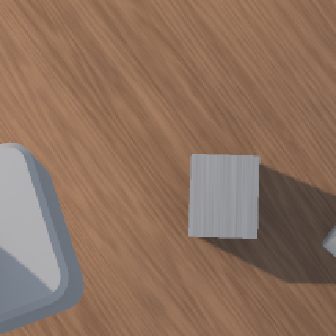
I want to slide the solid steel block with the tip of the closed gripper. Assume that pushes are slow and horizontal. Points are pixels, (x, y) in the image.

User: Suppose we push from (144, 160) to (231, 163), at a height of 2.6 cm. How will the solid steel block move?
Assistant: It slides, and turns clockwise by about 45° (seen from above).
